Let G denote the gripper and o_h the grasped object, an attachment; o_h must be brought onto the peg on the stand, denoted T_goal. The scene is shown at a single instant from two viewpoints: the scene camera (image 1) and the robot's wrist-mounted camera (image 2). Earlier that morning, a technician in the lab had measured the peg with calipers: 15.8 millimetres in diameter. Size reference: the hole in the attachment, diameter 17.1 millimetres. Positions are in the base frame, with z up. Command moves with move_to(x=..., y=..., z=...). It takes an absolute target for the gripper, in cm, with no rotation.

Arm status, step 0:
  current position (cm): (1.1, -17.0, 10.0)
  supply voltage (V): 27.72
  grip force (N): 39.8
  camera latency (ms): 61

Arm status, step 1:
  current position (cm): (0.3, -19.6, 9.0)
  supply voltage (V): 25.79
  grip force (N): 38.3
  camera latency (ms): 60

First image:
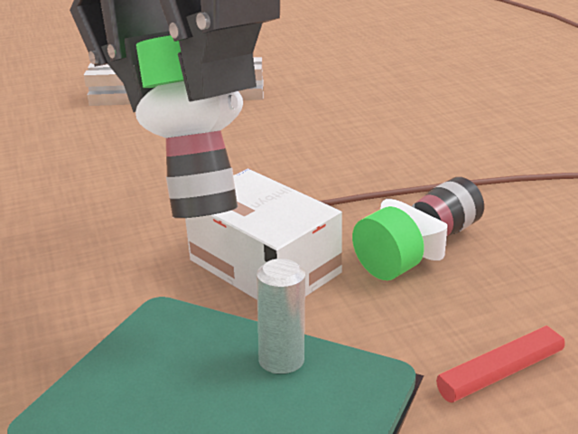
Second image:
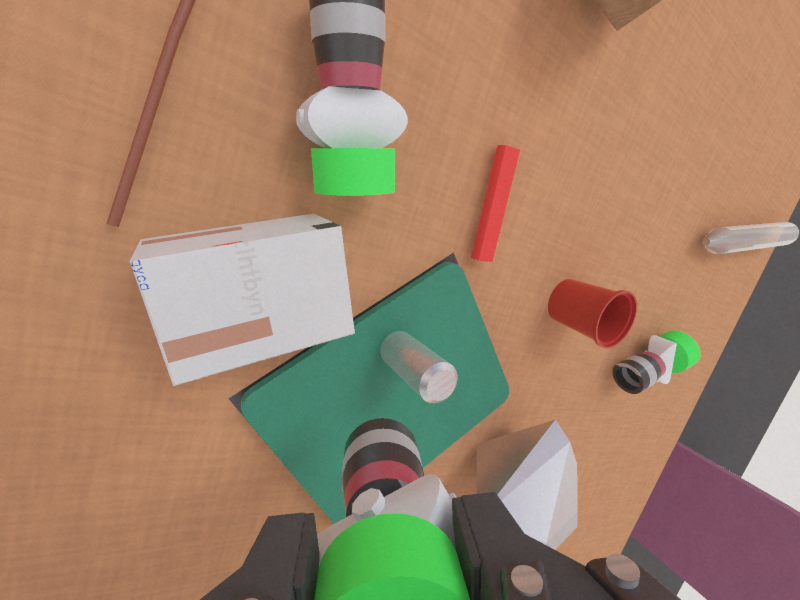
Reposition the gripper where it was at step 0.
move_to(x=1.1, y=-17.0, z=10.0)
